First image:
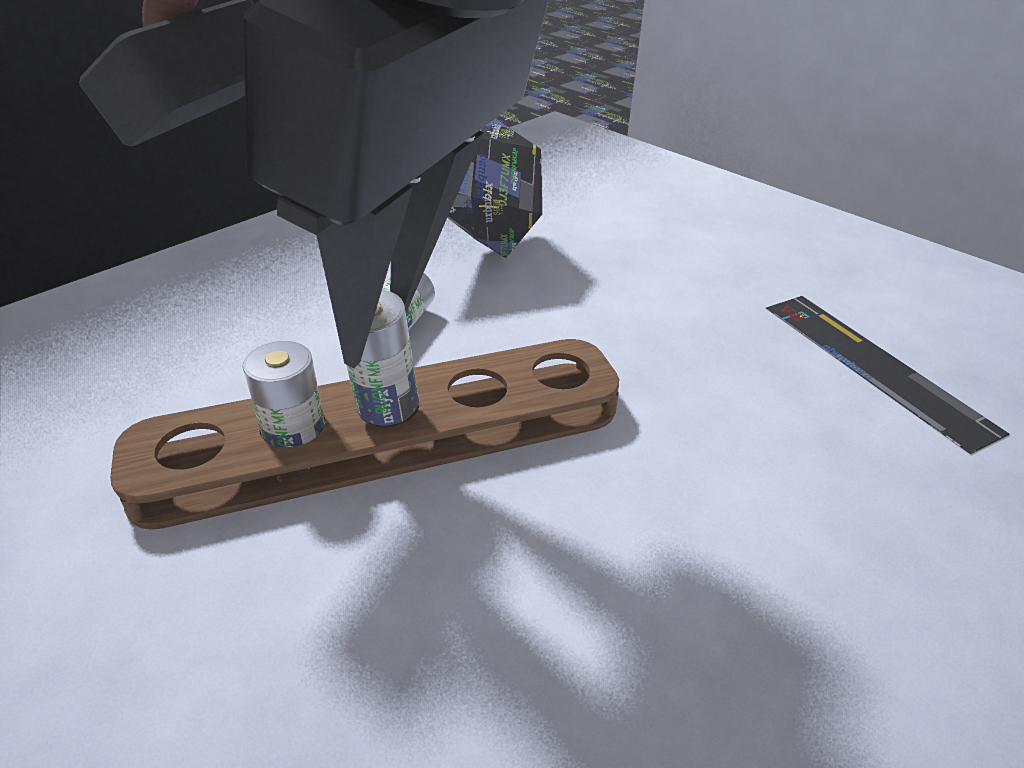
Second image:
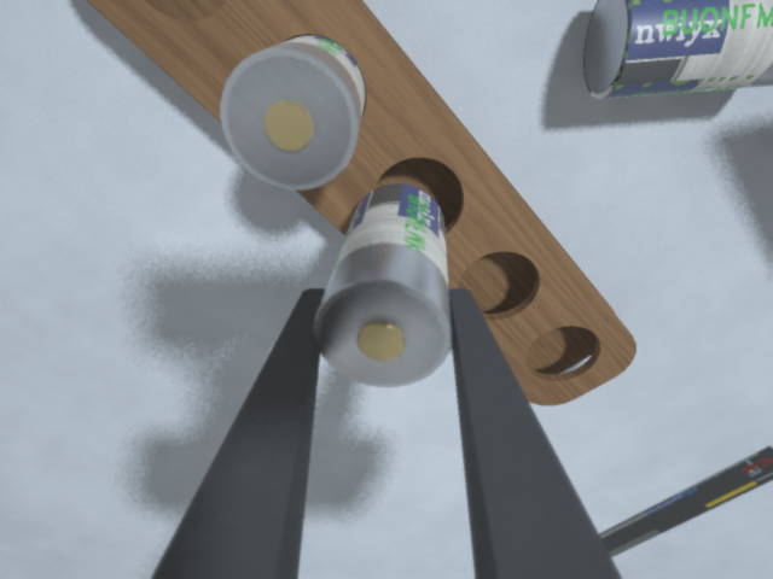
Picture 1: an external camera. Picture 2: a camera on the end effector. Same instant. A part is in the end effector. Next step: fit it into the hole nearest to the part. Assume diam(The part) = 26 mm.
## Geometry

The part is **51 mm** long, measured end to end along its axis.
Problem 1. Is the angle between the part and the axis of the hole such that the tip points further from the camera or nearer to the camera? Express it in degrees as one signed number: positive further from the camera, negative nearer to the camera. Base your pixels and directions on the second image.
1

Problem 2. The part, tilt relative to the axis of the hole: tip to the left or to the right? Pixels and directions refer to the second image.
Right

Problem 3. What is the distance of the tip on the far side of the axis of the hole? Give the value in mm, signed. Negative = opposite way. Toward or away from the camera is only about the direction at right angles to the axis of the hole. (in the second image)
3.4

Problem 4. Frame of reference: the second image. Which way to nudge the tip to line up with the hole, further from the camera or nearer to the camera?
Nearer
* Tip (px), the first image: (387, 403)
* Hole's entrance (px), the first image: (388, 405)
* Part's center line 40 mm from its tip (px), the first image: (373, 330)
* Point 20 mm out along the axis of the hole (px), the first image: (384, 369)
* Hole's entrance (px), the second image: (417, 203)
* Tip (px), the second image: (398, 227)
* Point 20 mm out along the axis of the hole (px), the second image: (422, 232)
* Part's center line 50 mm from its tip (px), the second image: (381, 339)
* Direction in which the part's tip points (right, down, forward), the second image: [0.09, -0.54, 0.84]
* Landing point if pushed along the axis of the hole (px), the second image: (397, 216)
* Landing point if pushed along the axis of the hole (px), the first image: (389, 416)

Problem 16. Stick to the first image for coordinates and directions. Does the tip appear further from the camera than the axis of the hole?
No

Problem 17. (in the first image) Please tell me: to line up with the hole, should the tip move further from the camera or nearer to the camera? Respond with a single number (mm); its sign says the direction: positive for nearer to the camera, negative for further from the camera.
-7.2
